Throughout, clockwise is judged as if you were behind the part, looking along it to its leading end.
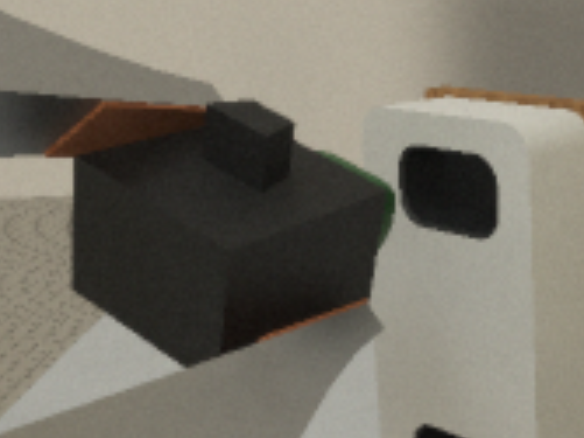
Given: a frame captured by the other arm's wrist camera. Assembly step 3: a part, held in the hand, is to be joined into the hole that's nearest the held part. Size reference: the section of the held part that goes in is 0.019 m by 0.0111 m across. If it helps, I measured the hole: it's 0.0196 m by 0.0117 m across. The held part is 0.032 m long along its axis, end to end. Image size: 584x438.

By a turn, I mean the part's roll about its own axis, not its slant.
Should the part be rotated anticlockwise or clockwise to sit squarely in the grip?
Clockwise
